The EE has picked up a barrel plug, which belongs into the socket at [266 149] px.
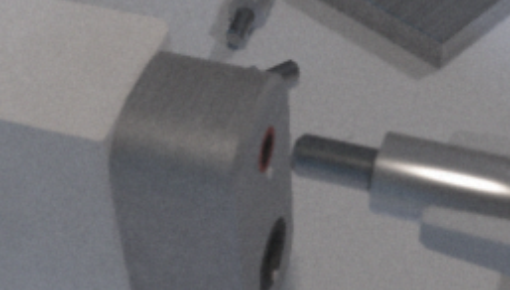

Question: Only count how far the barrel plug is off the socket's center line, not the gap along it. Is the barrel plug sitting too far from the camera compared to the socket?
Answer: No

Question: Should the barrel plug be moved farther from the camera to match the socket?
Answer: Yes
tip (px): [295, 153]
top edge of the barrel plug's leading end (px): [298, 138]
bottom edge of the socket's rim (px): [263, 166]
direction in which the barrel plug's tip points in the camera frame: [-0.94, -0.23, 0.26]
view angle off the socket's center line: 75.2 degrees
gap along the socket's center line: 15.0 mm
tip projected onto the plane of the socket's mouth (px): [184, 129]
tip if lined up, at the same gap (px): [356, 169]
